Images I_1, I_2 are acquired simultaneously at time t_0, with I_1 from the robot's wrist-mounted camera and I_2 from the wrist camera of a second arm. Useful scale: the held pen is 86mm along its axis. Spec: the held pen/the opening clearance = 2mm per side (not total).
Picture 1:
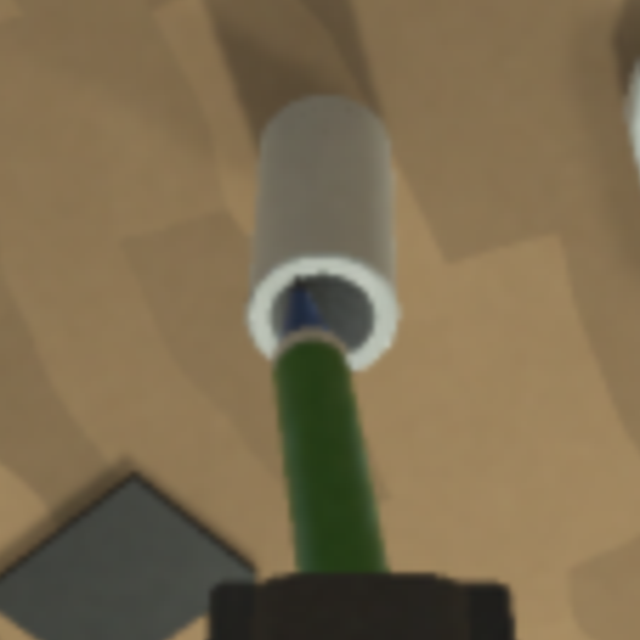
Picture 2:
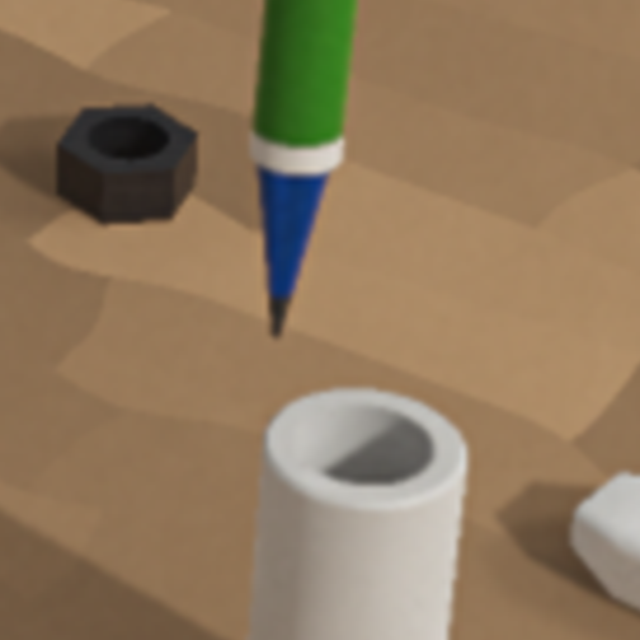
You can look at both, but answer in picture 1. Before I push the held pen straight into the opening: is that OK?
No. Tilt the held pen's tail end 5 degrees to the left and 5 degrees away from the viewer, pivoting on its leading end. Move the held pen 2.8 mm to the right and 8.9 mm away from the viewer. Then slide it straight in.
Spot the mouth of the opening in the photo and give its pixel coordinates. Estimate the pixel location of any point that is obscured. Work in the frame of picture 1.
[322, 317]
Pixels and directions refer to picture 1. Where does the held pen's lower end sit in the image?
[296, 278]
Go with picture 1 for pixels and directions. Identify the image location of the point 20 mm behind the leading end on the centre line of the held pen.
[312, 379]
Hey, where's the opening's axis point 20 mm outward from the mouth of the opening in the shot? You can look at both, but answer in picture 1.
[320, 431]
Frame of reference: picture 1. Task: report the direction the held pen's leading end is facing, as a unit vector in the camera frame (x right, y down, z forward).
[-0.10, -0.47, 0.88]
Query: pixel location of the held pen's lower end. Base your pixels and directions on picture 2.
[275, 336]
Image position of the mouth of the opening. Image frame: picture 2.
[364, 444]
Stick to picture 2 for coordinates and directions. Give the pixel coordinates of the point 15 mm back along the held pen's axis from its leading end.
[292, 173]
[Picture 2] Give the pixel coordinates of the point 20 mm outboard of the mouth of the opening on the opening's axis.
[382, 242]
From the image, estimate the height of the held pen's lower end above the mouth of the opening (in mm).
6.3
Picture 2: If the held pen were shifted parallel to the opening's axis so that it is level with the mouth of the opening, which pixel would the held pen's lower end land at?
[271, 397]
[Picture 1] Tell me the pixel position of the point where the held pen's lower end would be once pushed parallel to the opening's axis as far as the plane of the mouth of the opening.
[297, 245]
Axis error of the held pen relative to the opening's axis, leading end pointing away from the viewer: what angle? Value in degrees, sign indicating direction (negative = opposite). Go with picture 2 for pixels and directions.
-7
